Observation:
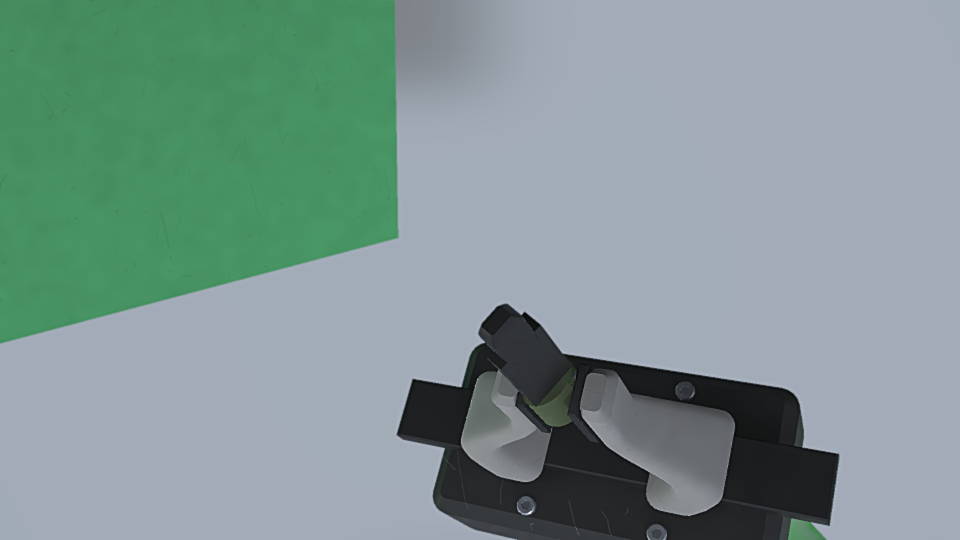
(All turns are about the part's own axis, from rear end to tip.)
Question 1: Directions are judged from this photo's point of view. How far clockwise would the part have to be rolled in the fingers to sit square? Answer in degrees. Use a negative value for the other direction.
-29
